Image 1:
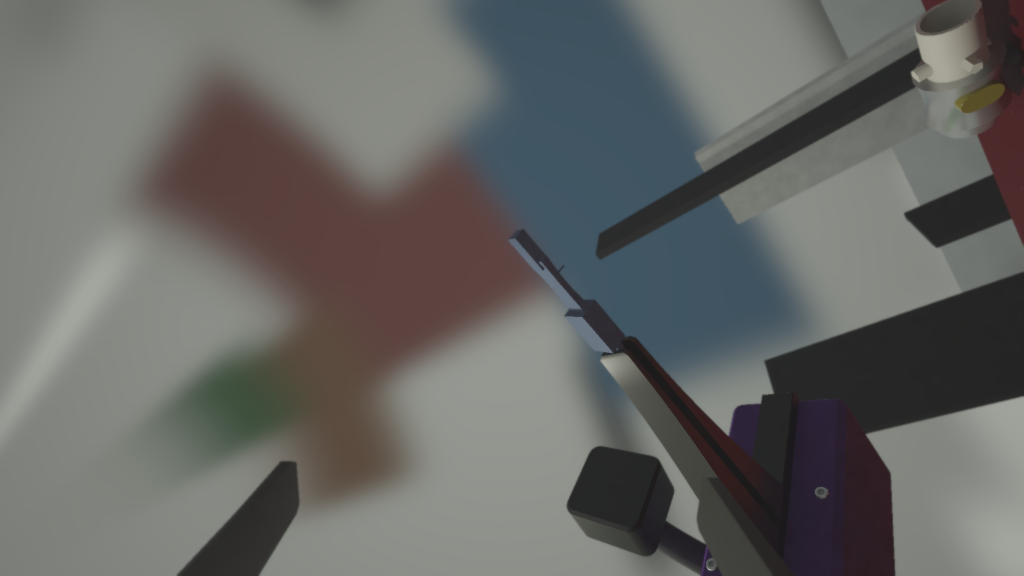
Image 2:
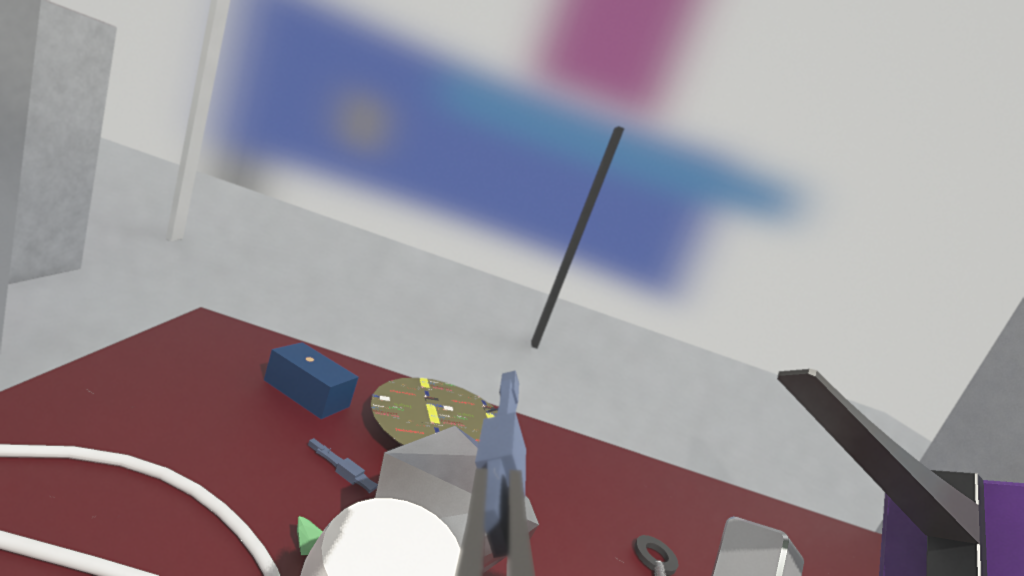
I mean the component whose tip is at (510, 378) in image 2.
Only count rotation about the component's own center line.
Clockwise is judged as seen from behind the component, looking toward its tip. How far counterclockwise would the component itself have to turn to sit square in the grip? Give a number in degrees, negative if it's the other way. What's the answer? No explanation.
-17

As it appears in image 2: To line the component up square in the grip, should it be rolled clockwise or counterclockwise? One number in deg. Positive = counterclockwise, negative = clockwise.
-17

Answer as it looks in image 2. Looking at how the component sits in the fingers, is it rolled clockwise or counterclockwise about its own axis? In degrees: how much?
counterclockwise, 17°

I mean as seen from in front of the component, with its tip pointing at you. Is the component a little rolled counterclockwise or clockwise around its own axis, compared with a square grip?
clockwise
